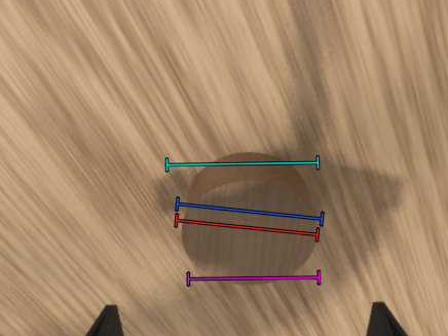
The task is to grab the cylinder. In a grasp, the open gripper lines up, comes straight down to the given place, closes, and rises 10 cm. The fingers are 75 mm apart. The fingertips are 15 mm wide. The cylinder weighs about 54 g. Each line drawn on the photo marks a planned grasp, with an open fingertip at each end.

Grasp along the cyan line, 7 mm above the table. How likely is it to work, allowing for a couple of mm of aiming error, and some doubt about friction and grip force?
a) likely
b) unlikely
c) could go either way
b
